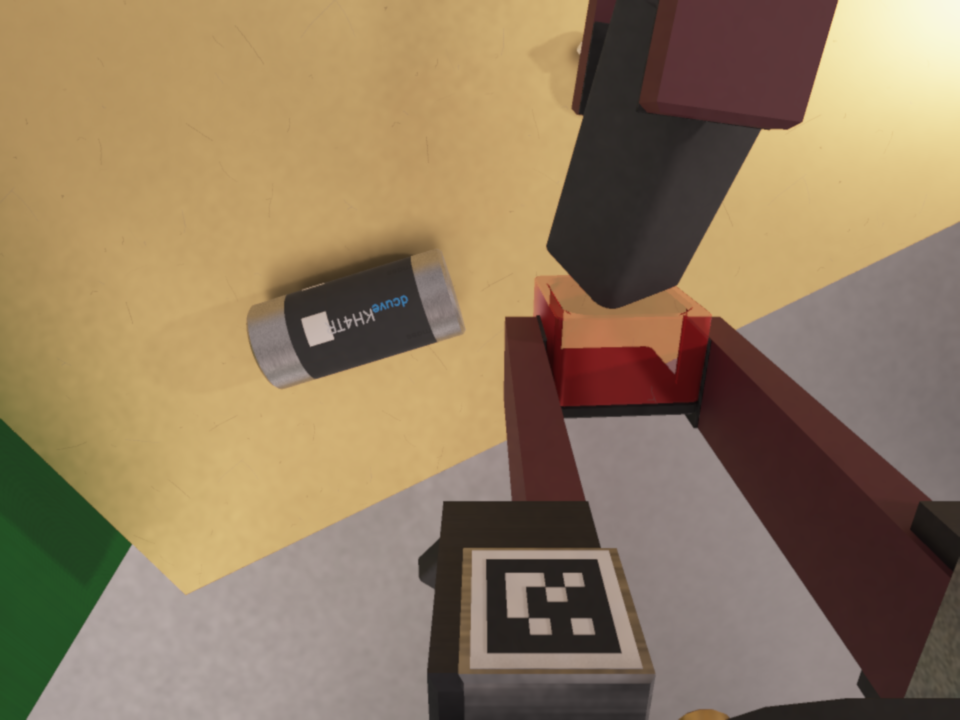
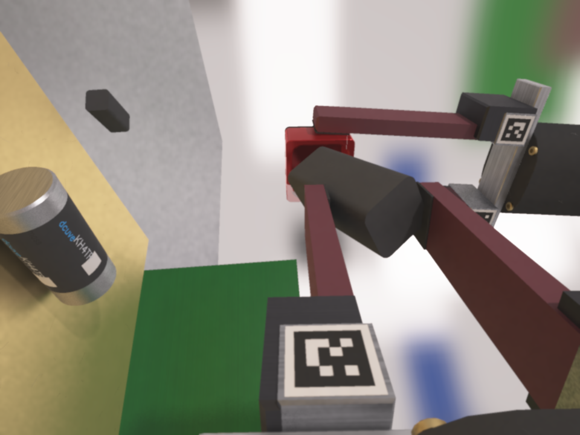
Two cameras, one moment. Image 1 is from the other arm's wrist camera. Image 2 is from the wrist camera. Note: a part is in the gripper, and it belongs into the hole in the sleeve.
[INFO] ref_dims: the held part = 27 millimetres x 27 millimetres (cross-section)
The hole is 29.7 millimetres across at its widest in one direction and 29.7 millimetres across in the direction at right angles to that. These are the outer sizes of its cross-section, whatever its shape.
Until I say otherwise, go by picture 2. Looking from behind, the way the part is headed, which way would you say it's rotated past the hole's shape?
Counterclockwise.
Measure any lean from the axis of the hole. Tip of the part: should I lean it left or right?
Right.
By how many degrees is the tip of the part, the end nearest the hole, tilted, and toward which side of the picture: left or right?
28° to the left
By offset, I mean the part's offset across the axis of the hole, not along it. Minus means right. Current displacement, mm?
2.8 mm
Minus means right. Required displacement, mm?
-2.8 mm
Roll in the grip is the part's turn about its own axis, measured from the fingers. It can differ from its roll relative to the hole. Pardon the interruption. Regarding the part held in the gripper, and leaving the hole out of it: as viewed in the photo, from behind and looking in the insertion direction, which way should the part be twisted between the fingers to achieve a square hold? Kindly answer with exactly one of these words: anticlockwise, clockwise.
clockwise
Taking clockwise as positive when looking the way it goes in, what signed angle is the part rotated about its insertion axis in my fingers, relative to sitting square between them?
-30°
